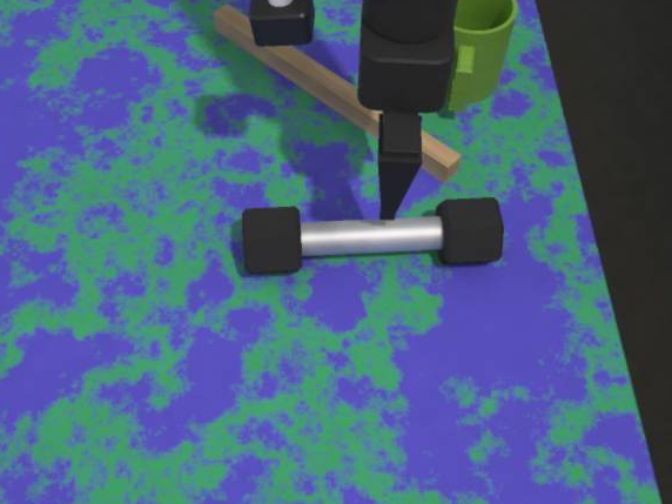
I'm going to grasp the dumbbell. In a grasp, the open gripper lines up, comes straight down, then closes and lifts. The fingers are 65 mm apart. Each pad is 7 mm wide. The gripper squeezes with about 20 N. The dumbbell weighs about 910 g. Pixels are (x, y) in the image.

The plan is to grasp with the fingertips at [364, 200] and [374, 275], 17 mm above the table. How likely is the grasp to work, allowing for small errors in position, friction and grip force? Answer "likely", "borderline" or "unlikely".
likely
